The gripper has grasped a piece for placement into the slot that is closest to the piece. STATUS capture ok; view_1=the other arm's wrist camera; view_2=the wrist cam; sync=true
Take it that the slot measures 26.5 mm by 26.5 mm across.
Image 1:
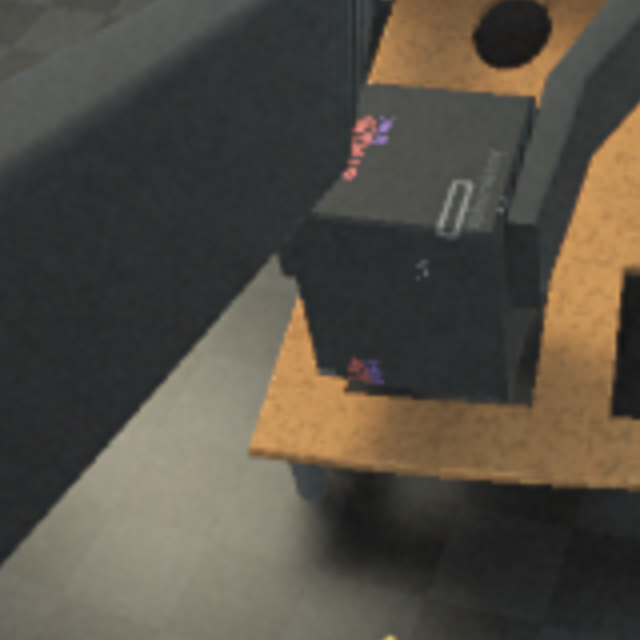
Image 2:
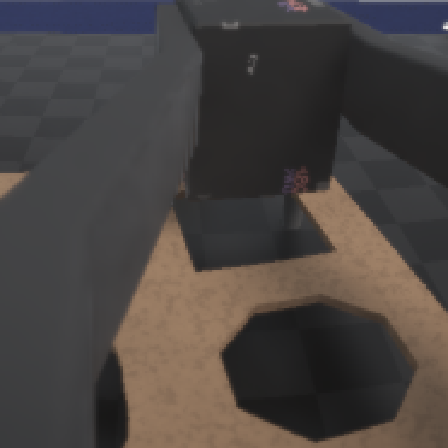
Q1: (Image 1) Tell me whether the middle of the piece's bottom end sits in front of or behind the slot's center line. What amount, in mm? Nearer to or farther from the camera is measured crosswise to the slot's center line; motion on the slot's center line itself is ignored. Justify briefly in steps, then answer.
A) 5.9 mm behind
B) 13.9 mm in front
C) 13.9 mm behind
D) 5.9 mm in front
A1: Image 1: leading end at [436, 320], slot at [451, 329]
Image 2: leading end at [244, 163], slot at [247, 221]
Let g be the gap along the axis, d the offset away from image 1's camera, and s the offset to the right in image 1
s ≈ -2.0 mm
In image 1 it looks 1.6 mm out along the axis: 0.65 g + 0.76 d + 0.01 s = 1.6
In image 2 it looks 11.1 mm out along the axis: 0.83 g - 0.46 d - 0.33 s = 11.1
Solving: g = 9.3 mm, d = -5.9 mm
So: D
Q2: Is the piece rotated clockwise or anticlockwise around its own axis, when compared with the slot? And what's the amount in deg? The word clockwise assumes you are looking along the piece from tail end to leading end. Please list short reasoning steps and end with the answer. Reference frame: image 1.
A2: Across its leading end, its midline runs from [350, 308] to [524, 330]
Matched to the slot, that would run from [348, 313] to [525, 325]
So it's rolled about 4° clockwise
So: clockwise, 4°
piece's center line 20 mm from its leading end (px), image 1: [422, 218]
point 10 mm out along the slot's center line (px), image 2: [252, 176]
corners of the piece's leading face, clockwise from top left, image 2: [174, 138], [286, 132], [324, 191], [190, 201]
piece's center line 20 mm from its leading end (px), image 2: [252, 66]
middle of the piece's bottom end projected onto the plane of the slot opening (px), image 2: [240, 203]
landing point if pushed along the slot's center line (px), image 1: [441, 362]
